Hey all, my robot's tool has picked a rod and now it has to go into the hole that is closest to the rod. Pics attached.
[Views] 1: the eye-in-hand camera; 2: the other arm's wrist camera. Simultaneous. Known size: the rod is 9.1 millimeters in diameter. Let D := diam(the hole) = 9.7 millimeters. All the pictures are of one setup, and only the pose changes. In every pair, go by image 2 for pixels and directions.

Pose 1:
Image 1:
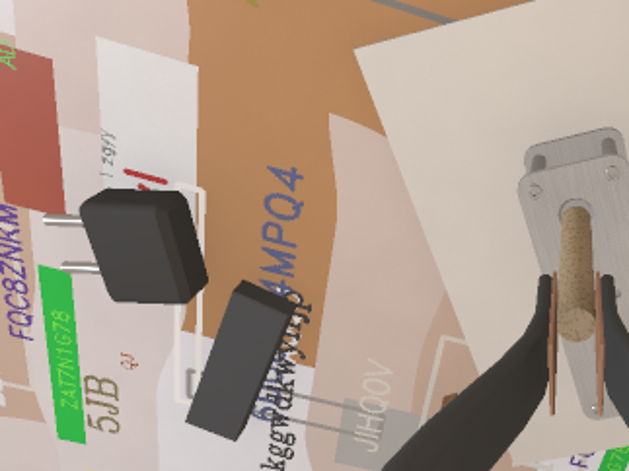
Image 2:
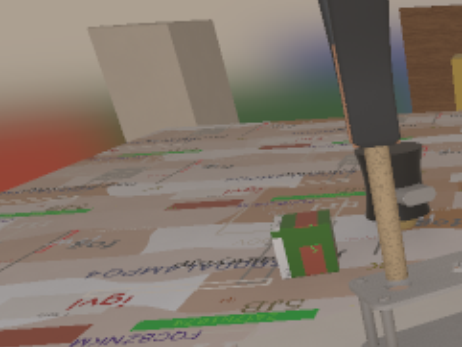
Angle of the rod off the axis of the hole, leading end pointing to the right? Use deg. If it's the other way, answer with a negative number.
0
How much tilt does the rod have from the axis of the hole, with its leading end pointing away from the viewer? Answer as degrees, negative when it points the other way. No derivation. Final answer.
0
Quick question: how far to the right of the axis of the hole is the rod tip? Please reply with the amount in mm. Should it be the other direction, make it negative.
0
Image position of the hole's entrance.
(398, 285)

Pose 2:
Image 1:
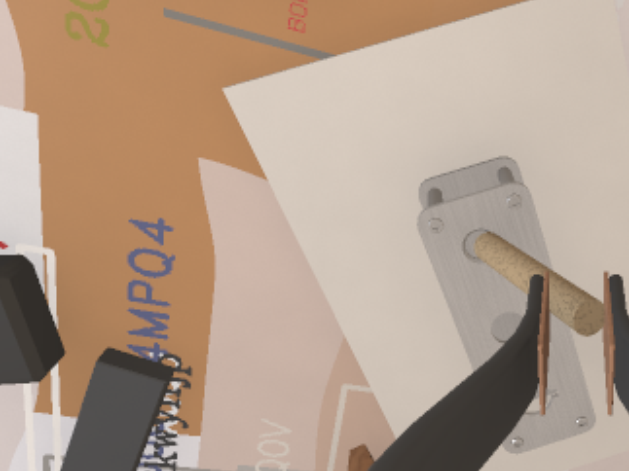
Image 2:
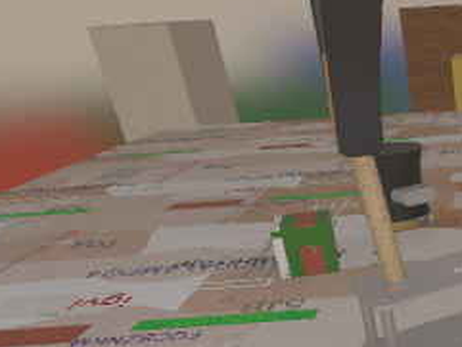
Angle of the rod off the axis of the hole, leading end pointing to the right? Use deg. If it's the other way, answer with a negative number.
6
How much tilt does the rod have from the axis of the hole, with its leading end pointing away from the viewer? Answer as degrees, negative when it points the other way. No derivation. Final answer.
-17
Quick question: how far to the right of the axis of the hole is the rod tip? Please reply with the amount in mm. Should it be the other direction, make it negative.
-1
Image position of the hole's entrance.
(398, 285)
